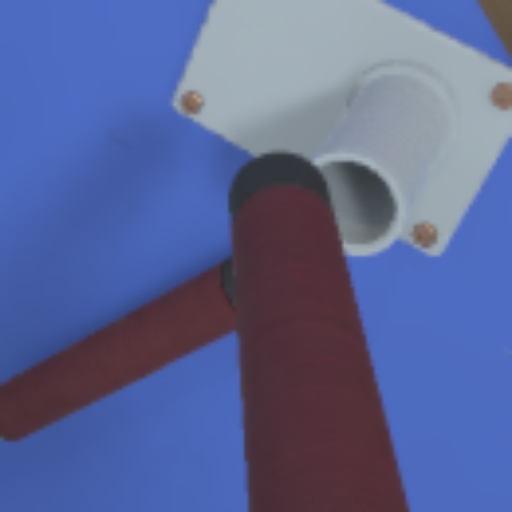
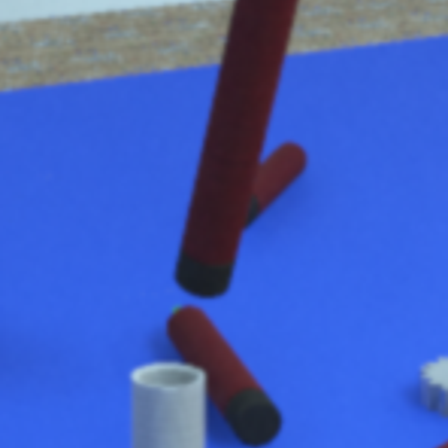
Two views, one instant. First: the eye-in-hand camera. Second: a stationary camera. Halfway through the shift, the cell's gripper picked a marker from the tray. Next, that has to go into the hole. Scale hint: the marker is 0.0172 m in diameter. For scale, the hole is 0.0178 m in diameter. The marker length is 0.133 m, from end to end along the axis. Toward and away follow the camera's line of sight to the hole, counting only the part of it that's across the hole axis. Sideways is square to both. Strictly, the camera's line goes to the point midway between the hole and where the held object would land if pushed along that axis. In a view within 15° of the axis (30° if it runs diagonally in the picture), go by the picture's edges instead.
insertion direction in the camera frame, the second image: [-0.04, 0.92, 0.39]
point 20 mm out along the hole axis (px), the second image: (168,311)
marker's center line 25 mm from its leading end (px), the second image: (216,215)
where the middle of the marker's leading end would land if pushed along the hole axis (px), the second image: (200,364)
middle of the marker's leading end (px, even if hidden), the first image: (278,194)
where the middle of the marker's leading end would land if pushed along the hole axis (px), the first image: (321,136)
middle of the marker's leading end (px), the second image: (201,282)
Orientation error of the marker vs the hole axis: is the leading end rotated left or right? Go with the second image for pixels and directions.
left
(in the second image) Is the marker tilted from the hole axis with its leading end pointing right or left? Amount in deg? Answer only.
10 deg left
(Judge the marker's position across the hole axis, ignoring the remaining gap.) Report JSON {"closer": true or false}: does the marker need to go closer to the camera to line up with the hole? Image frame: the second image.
{"closer": true}
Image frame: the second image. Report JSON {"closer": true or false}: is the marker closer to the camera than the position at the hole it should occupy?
{"closer": false}
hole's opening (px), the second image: (168,375)
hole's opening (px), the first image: (348,204)
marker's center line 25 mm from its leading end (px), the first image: (290,273)
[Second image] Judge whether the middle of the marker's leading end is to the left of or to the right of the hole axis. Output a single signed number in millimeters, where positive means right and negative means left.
+10
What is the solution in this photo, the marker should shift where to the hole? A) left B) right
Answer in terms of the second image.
A
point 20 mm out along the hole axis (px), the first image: (318,254)
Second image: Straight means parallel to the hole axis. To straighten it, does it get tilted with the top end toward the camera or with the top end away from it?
Top away
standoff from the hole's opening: 26 mm
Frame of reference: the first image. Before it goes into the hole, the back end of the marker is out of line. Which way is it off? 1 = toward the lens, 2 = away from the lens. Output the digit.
1
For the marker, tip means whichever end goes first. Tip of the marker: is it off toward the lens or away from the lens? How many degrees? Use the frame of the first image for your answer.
Away from the lens, 11°
